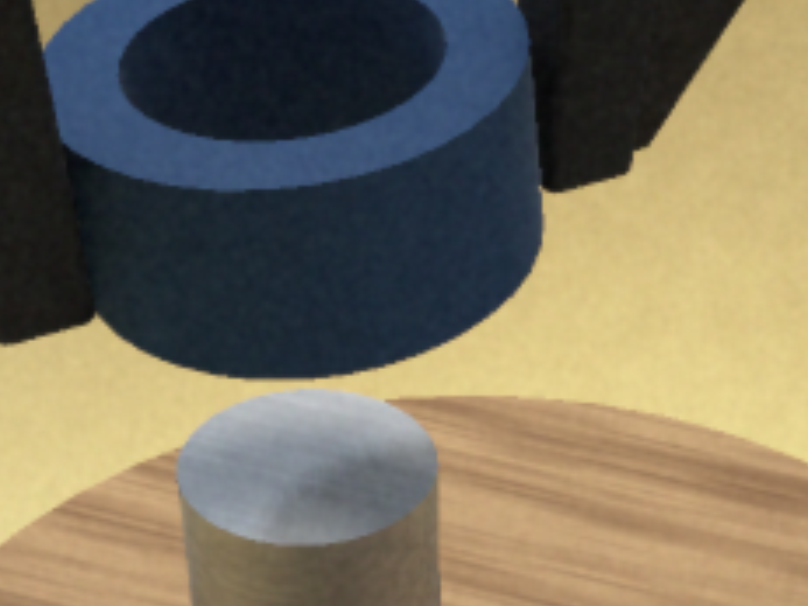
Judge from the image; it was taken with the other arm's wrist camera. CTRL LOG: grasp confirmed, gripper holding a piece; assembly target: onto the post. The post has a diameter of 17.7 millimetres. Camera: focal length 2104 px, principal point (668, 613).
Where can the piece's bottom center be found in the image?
(315, 242)
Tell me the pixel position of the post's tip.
(308, 463)
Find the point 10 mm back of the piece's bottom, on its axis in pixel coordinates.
(291, 102)
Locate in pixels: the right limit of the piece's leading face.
(542, 217)
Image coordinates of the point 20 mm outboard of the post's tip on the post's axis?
(292, 206)
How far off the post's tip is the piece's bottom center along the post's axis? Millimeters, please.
17.0 mm
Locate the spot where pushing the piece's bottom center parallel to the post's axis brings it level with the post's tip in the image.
(327, 456)
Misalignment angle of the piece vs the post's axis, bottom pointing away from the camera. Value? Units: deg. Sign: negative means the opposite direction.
+2
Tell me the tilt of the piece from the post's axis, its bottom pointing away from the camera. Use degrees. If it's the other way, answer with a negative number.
+2
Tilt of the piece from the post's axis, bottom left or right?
right
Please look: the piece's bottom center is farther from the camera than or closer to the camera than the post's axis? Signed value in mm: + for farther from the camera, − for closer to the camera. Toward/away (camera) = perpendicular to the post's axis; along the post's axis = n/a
+0.7
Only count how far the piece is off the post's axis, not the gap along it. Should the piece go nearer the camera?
Yes
